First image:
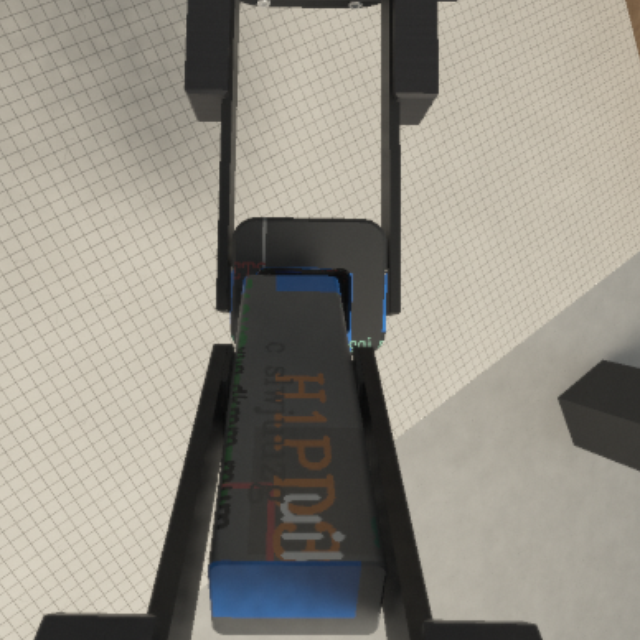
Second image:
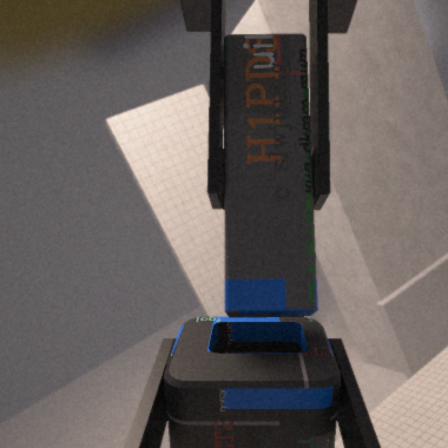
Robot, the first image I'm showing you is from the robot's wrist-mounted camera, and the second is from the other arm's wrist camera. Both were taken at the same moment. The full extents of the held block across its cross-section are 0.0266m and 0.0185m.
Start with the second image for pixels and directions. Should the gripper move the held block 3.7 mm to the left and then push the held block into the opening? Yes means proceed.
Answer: No. Swing the held block's tail end 30 degrees toward the viewer, pivoting on its leading end. Then make that move, and push it straight in.
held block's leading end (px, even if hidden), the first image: (290, 303)
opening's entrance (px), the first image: (302, 302)
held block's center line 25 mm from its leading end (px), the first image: (291, 355)
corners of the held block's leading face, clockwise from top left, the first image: (244, 275), (336, 276), (333, 329), (246, 328)
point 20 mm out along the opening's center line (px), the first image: (304, 303)
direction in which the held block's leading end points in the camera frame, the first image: [-0.01, -0.49, 0.87]
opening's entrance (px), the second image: (257, 336)
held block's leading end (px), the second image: (270, 314)
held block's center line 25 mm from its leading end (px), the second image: (268, 234)
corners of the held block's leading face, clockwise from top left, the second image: (225, 312), (317, 310), (309, 316), (229, 318)
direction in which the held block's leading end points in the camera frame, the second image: [0.02, 0.98, -0.17]
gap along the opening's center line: 7.2 mm
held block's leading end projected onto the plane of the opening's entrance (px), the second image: (270, 335)
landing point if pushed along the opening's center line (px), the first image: (290, 302)

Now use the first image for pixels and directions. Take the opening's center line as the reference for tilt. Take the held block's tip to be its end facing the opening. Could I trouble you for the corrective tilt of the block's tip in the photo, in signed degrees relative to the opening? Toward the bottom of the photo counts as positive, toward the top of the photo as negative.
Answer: +30°

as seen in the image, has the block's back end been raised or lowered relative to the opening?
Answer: it's been lowered.
